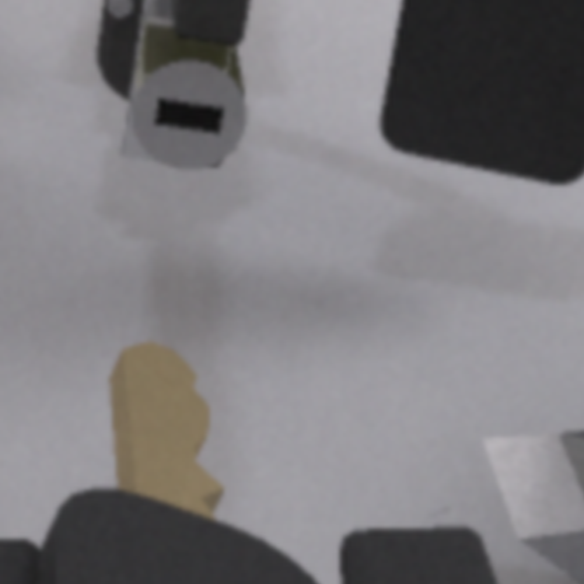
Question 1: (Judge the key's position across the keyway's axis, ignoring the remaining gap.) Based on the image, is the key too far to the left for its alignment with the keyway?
Yes

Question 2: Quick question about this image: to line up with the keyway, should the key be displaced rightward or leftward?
It should be displaced rightward.

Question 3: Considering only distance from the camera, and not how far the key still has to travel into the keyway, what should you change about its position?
Move it closer to the camera

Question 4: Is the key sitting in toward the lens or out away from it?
out

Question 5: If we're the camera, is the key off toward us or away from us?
away from us

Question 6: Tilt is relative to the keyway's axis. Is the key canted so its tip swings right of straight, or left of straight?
Left

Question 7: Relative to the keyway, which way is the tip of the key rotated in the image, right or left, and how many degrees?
Left, 4 degrees

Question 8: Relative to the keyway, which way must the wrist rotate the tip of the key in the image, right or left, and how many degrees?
Right, 4 degrees

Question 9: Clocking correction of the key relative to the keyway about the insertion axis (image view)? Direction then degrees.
CCW 14 deg

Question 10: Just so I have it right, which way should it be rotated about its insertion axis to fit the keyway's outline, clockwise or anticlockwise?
Anticlockwise
